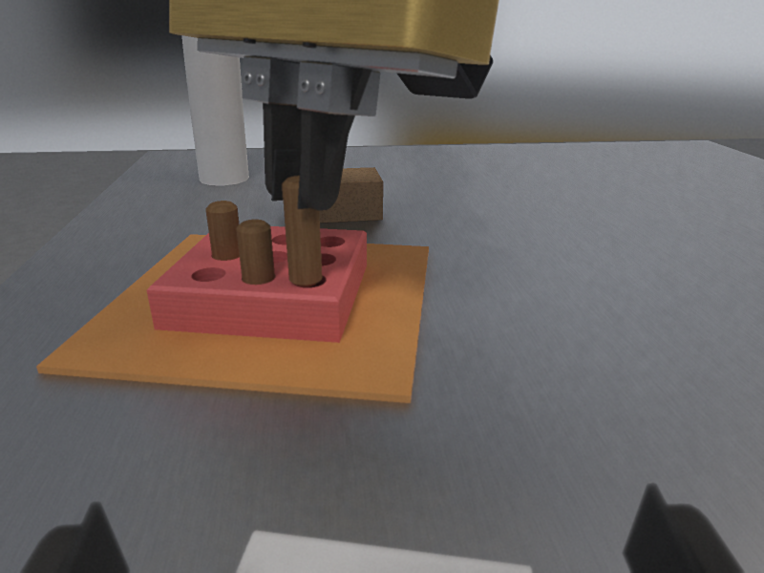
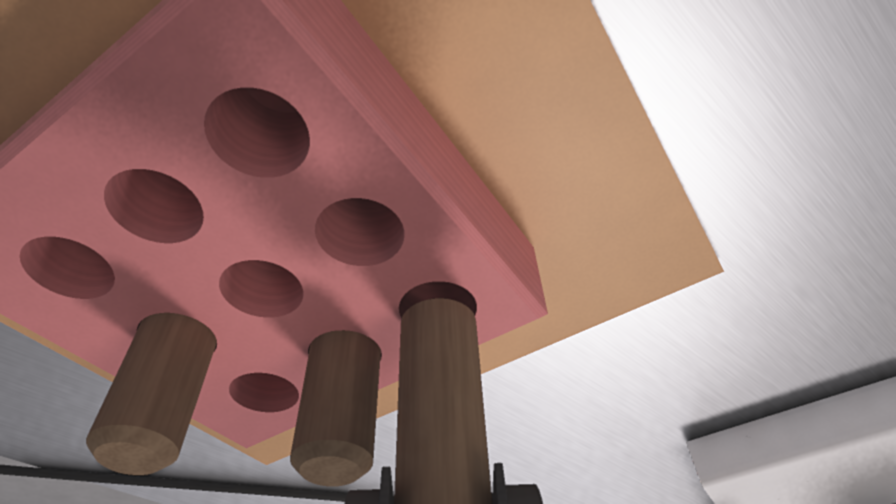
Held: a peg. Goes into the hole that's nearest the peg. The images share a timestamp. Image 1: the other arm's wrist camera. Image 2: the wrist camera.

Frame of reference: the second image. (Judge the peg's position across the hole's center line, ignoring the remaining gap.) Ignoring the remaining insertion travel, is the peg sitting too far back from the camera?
Yes.
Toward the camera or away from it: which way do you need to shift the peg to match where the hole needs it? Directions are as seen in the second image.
Toward
